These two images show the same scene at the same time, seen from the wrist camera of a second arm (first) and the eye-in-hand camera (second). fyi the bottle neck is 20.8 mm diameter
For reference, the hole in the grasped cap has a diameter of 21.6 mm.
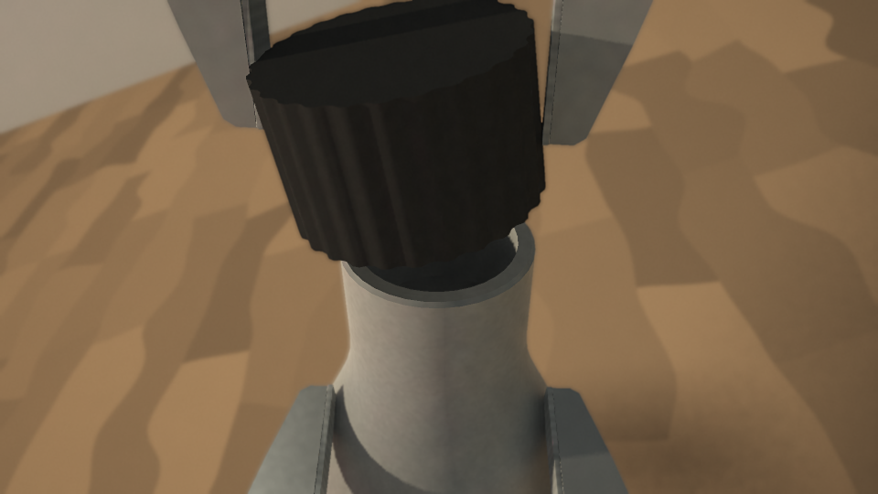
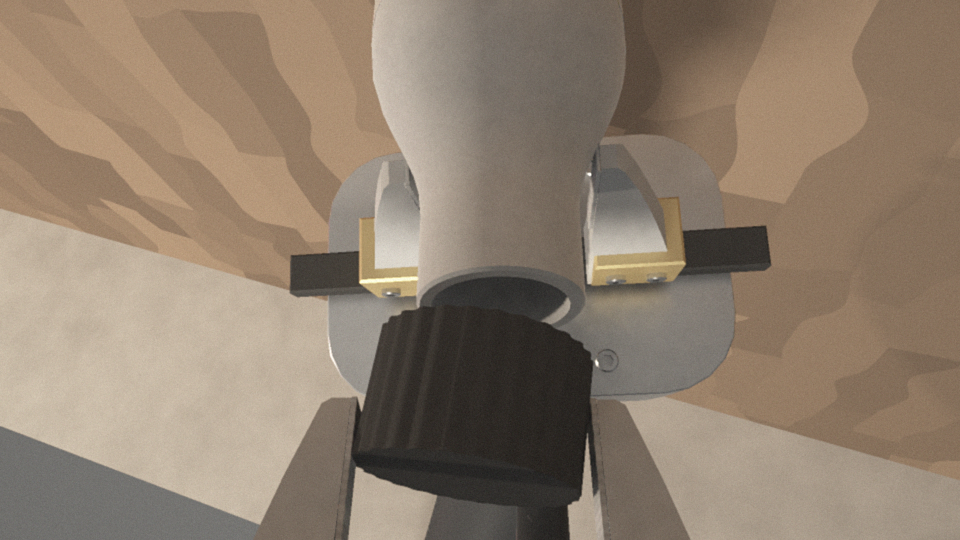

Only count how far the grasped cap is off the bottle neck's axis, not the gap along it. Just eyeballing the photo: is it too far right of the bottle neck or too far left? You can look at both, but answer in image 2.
It's too far left.
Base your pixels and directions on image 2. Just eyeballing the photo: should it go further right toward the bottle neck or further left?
It should go further right.
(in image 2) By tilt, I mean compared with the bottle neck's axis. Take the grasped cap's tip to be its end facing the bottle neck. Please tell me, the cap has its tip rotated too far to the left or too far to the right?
Too far to the right.
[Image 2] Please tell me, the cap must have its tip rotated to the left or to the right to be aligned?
To the left.
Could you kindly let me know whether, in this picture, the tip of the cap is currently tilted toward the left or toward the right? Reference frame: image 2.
The tip is tilted toward the right.
